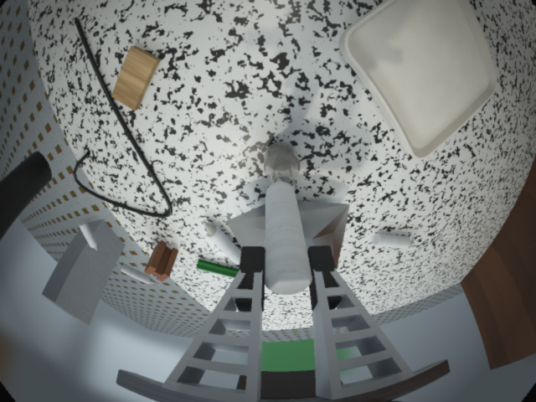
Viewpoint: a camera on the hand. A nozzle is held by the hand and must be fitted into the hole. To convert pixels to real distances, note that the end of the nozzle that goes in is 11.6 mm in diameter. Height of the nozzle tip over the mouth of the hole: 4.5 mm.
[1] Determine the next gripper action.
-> Tilt the nozzle's rear end 5° farther from the camera, pivoting on its tip. Shift the nozzle 2.9 mm right and 7.2 mm farther from the camera. Then push it straight in.
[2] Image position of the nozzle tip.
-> (278, 179)
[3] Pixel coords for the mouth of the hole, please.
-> (283, 184)
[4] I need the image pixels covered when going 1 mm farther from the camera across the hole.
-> 1.2
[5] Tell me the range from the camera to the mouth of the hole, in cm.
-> 14.0 cm
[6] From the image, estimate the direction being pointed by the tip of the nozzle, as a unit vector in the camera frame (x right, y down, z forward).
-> [-0.01, -0.53, 0.85]
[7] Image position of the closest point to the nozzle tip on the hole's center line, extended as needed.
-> (283, 188)
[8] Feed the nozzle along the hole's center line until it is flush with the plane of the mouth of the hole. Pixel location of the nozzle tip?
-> (278, 176)
